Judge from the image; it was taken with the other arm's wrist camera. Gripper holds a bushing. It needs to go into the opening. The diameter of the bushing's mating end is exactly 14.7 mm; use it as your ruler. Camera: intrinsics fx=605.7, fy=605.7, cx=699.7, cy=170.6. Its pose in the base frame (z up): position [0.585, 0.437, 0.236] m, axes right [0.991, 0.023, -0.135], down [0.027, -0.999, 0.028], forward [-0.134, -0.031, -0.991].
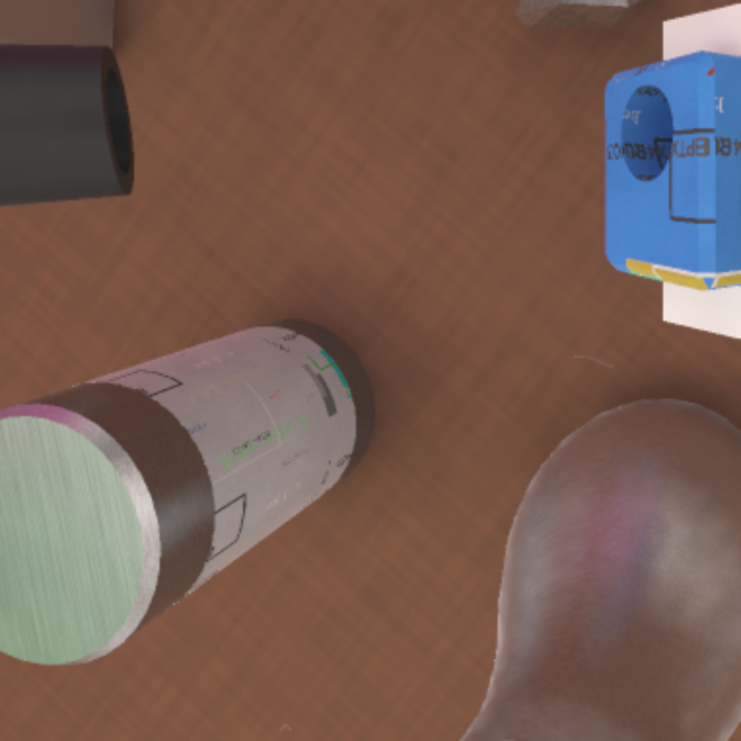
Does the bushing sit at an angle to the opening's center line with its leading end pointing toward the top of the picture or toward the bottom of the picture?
up
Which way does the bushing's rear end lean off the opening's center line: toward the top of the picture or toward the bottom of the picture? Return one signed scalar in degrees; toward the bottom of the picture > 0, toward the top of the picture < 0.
6
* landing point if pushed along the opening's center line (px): (661, 140)
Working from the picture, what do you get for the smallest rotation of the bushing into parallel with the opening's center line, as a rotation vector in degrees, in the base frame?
[-4, 1, -4]
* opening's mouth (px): (645, 133)
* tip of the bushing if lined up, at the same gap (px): (125, 110)
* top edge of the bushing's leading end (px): (108, 46)
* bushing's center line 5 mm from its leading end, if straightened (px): (45, 119)
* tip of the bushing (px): (118, 121)
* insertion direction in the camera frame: [0.79, 0.00, 0.61]
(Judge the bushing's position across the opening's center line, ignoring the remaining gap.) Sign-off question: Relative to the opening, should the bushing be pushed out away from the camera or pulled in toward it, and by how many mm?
Out away from the camera, 5 mm
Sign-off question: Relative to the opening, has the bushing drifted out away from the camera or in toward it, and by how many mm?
In toward the camera, 5 mm
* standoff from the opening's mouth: 64 mm
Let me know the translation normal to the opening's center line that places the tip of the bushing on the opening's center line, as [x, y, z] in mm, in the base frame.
[-3.4, 1.3, -3.4]
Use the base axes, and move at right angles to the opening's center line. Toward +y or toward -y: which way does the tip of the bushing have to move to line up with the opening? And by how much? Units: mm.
+y, 1 mm
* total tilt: 6 degrees
